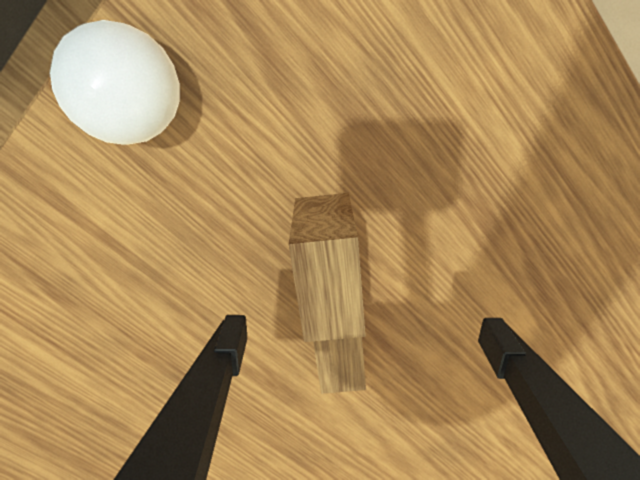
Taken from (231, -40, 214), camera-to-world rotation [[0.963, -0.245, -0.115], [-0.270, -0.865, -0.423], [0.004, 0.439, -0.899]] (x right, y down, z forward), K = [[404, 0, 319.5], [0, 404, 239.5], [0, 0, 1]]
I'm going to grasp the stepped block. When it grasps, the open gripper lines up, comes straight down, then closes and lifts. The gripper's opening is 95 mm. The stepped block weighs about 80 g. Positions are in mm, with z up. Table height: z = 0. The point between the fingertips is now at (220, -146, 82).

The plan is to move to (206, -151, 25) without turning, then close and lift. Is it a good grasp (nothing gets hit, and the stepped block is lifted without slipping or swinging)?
Yes
